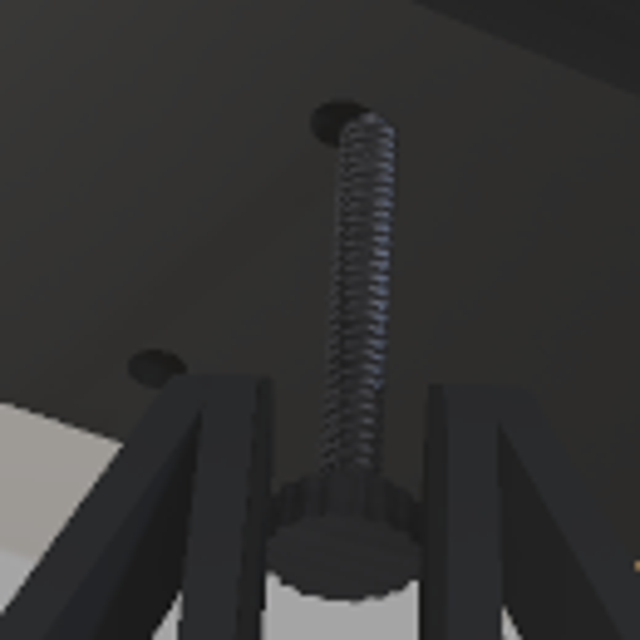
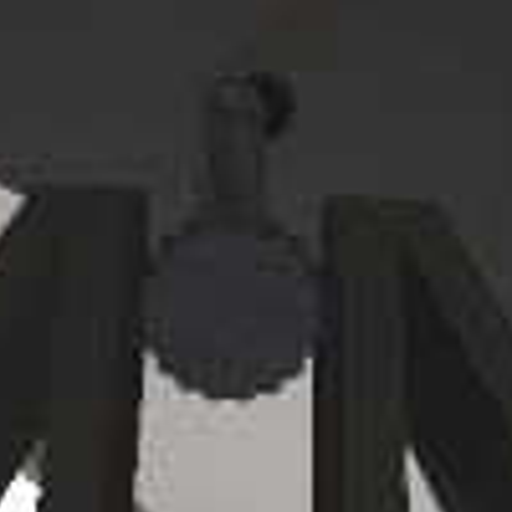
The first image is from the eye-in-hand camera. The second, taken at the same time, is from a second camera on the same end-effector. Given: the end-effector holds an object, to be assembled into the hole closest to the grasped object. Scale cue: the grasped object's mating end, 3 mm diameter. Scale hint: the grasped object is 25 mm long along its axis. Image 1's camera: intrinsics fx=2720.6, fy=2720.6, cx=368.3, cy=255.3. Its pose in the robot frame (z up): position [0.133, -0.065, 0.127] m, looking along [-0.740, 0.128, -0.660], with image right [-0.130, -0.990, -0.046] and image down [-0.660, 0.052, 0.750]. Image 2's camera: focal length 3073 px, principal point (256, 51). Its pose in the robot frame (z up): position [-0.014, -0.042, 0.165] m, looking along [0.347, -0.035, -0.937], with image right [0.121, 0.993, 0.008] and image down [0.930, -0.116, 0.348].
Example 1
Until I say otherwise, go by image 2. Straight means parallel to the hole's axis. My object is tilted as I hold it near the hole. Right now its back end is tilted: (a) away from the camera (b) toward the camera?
b

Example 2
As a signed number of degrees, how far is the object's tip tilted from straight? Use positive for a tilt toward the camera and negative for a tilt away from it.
-3°

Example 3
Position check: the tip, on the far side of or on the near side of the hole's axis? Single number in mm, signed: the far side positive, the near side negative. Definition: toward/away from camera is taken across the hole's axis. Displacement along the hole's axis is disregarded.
-0.2

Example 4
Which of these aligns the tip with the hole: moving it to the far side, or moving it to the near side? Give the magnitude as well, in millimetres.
far side, 0.2 mm
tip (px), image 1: (369, 131)
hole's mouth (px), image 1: (343, 124)
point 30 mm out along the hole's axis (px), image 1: (306, 634)
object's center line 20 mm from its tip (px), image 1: (349, 465)
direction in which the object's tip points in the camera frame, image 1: [0.05, -0.78, 0.63]
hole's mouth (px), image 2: (259, 108)
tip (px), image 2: (230, 105)
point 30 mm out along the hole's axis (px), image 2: (266, 407)
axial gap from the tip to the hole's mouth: 0.2 mm
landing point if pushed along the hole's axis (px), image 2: (230, 103)
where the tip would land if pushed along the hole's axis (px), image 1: (370, 128)
